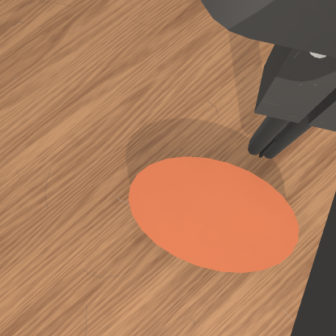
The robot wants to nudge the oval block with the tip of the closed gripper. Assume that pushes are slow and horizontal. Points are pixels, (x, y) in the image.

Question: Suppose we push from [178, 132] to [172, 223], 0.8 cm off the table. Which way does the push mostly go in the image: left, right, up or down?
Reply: down

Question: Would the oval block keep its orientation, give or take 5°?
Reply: No
